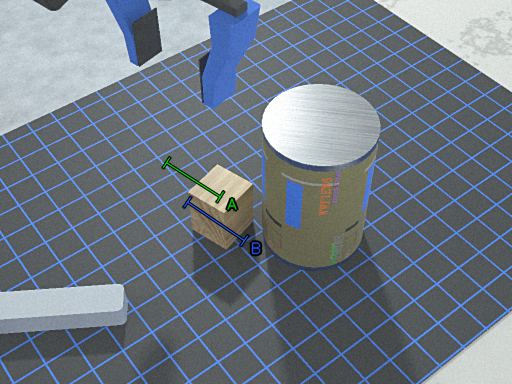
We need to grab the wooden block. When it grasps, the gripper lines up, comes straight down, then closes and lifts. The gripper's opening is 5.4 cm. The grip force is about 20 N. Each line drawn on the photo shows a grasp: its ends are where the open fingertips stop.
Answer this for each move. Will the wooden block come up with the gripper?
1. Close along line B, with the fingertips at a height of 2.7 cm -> Yes
